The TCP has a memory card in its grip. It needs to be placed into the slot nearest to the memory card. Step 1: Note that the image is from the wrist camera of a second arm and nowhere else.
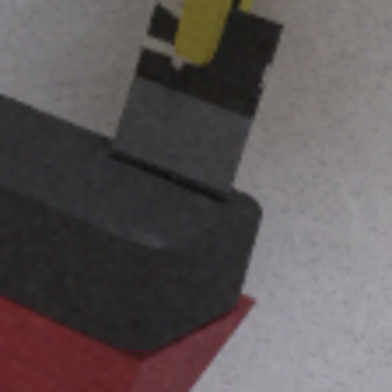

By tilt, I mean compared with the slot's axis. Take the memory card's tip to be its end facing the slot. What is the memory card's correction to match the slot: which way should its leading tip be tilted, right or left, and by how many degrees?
Right, 3 degrees
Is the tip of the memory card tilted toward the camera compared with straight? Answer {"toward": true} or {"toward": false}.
{"toward": true}
